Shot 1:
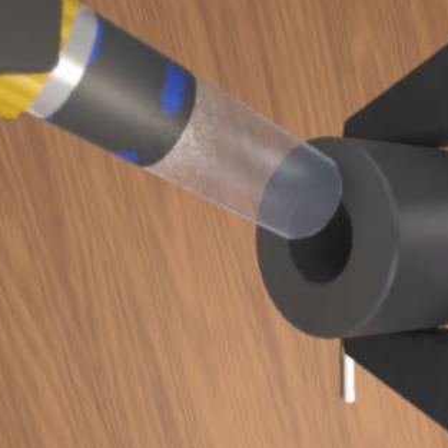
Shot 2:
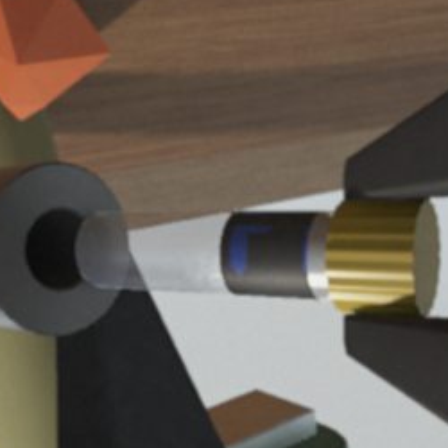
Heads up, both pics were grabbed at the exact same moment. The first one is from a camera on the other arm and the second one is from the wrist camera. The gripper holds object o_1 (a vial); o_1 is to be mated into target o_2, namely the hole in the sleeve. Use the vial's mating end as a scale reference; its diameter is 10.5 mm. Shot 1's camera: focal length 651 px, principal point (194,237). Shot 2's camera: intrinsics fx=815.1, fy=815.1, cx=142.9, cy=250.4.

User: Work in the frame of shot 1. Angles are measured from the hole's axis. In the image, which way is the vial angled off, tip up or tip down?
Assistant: Tip down
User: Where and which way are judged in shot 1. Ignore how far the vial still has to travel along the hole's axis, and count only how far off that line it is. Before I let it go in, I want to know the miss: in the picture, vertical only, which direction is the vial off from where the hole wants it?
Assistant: Up
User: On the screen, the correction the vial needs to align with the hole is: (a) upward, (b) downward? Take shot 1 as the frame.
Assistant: (b) downward
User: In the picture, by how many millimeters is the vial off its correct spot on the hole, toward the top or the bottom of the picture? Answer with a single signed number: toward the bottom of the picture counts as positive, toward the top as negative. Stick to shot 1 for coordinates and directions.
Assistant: -4.5 mm
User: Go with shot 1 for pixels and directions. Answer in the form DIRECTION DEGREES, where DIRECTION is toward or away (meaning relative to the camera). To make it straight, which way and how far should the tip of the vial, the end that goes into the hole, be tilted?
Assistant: toward 2.7
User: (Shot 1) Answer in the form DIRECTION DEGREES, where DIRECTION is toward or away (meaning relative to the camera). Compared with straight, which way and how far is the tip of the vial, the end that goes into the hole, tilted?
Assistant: away 2.7
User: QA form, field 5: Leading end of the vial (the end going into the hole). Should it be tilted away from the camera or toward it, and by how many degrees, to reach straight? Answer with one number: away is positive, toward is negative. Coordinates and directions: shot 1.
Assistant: -2.7°
